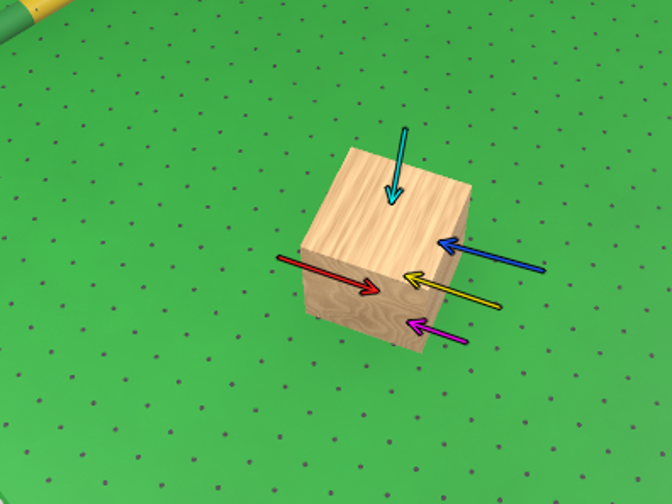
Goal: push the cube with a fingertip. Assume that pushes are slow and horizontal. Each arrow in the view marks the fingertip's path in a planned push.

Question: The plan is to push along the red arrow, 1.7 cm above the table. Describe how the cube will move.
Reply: It slides, and turns counterclockwise by about 40° (seen from above).
